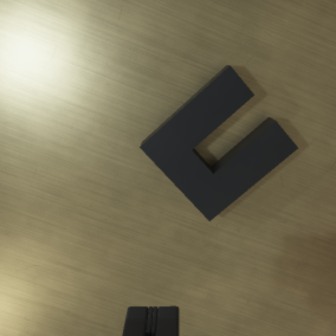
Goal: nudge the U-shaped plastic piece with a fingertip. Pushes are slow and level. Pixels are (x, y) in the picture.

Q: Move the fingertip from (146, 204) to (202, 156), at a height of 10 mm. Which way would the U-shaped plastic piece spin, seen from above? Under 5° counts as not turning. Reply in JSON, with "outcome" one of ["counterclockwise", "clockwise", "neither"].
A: {"outcome": "neither"}
